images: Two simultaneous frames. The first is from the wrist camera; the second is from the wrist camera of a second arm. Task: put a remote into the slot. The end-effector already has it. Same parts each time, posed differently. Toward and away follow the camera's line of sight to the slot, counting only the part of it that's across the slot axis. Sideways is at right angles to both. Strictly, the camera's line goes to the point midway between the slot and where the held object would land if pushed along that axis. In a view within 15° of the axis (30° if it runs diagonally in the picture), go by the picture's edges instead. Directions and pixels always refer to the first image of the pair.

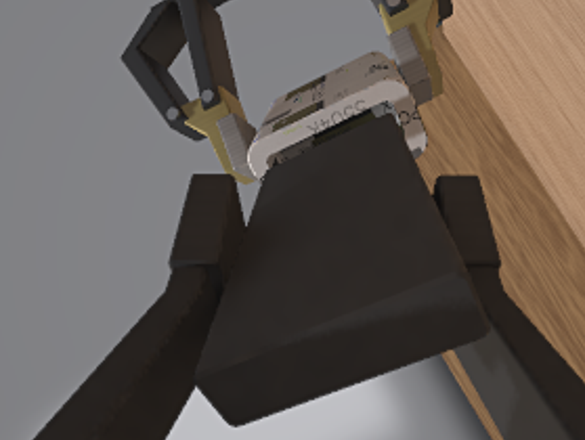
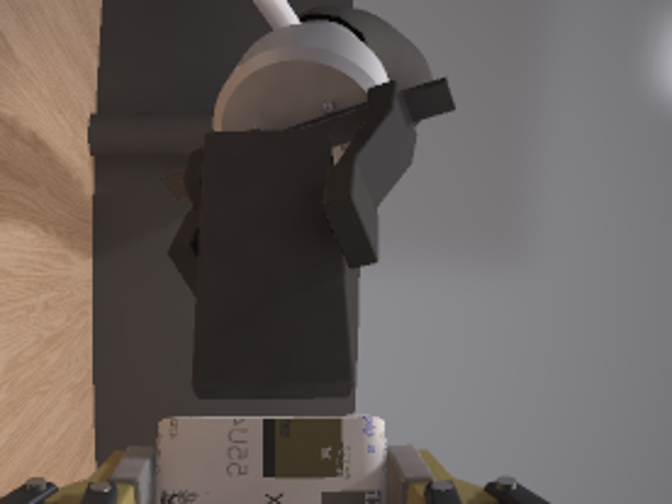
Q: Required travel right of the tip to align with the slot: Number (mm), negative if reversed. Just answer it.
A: 0
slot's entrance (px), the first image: (335, 148)
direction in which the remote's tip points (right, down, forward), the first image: [-0.02, -0.47, 0.88]

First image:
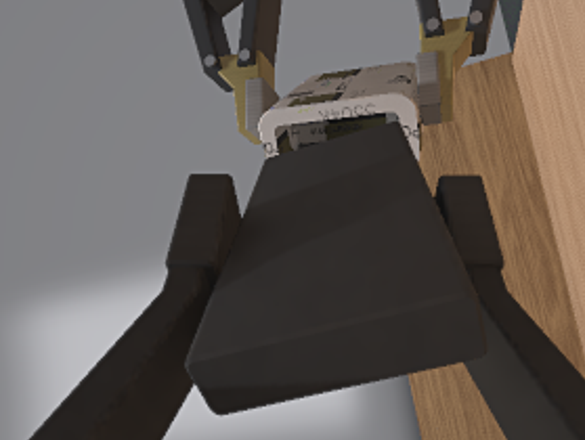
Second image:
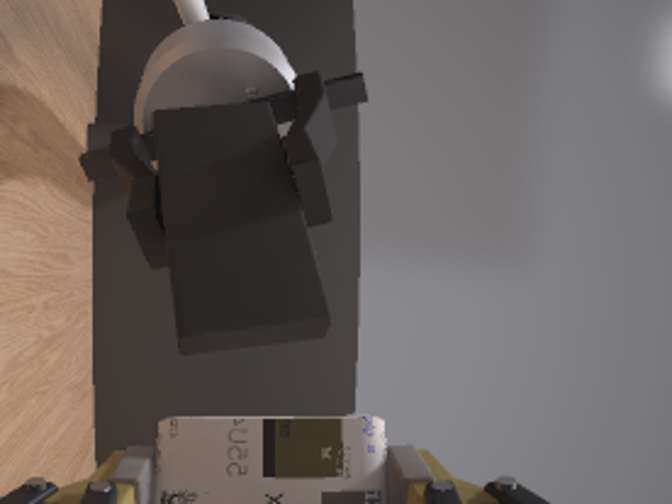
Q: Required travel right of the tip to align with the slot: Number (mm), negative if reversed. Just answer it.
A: -3
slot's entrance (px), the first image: (337, 138)
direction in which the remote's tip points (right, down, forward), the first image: [-0.01, -0.48, 0.88]

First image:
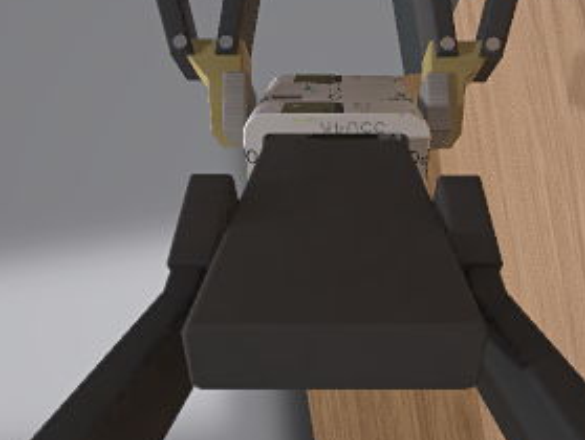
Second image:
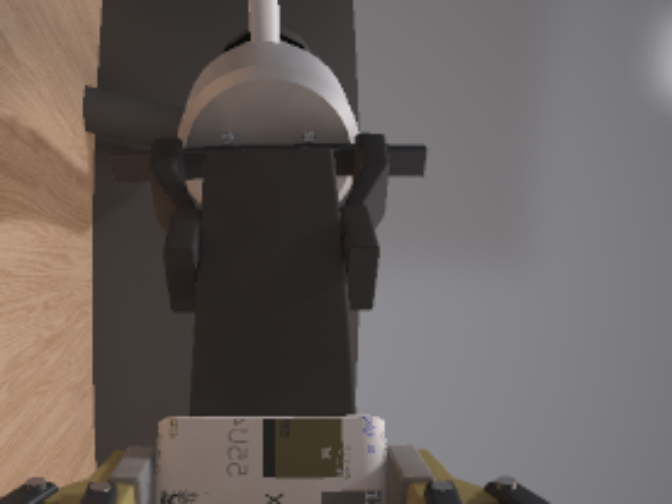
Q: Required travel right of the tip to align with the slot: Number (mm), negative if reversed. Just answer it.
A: 0
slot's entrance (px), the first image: (335, 156)
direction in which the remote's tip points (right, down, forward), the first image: [-0.01, -0.48, 0.88]
